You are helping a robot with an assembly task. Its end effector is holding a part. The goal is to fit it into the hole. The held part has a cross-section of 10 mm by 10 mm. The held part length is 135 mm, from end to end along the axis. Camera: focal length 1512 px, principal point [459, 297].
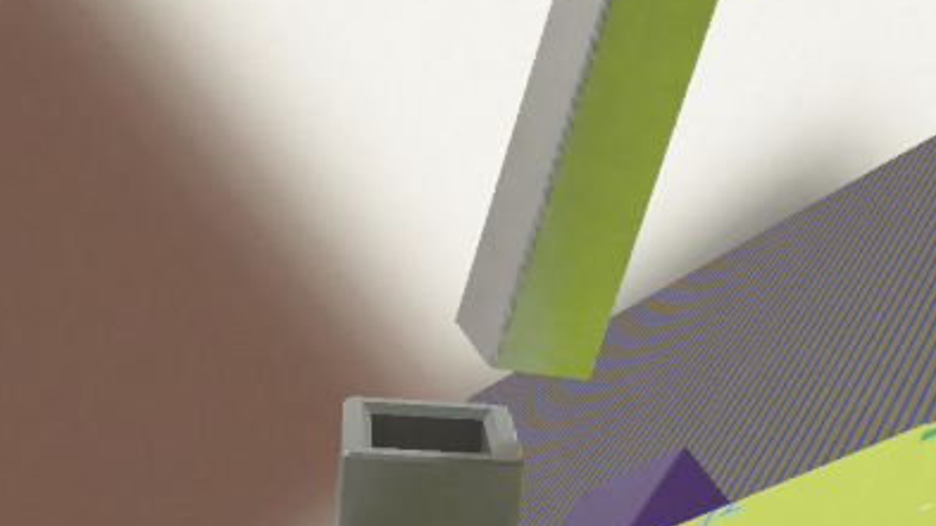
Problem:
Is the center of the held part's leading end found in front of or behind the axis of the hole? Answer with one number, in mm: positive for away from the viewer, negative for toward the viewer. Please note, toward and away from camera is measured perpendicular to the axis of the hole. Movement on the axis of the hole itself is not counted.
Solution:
-3.0
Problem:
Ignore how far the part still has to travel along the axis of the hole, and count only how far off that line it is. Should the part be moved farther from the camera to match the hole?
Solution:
Yes
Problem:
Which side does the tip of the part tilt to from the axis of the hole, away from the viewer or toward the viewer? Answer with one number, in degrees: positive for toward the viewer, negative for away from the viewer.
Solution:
-5
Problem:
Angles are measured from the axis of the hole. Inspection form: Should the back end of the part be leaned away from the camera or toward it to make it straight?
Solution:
The back end should be leaned 5° away from the camera.
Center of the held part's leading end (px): [521, 348]
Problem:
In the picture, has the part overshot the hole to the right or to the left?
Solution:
It has overshot to the right.
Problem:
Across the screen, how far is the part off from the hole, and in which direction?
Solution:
7.5 mm to the right
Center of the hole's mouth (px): [430, 427]
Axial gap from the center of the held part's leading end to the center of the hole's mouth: 9.2 mm
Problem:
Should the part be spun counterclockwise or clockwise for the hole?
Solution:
Clockwise
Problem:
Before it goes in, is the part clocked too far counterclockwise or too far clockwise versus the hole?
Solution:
counterclockwise
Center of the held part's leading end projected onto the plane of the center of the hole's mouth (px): [511, 445]
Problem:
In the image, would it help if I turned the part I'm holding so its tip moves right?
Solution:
Yes
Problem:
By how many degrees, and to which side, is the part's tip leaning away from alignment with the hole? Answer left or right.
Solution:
11 degrees, left
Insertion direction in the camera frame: [-0.08, 0.96, 0.25]
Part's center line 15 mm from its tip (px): [571, 193]
